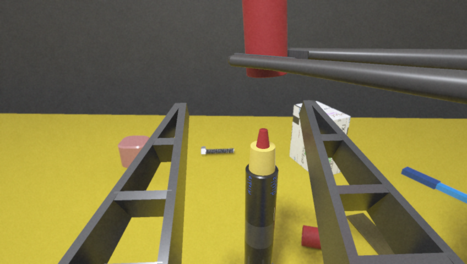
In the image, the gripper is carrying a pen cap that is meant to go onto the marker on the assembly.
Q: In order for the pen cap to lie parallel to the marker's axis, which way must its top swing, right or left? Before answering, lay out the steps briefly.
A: Leading end at (266, 74)
20 mm back along its center line: (265, 24)
If it were straight, that would be at (269, 24)
The difference has a component of 3.8 px left
At about 2.51 px/mm, that's 3.8 / 2.51 = 1.5 mm
Its top leans asin(1.5 / 20) = 4° that way, so its leading end points right
So: Right
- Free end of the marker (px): (263, 129)
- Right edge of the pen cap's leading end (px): (287, 72)
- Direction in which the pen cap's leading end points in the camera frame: [0.08, 0.93, 0.35]
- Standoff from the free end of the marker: 26.3 mm
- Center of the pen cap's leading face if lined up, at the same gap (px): (265, 74)
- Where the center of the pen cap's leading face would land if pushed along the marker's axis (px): (264, 129)
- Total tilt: 6 deg
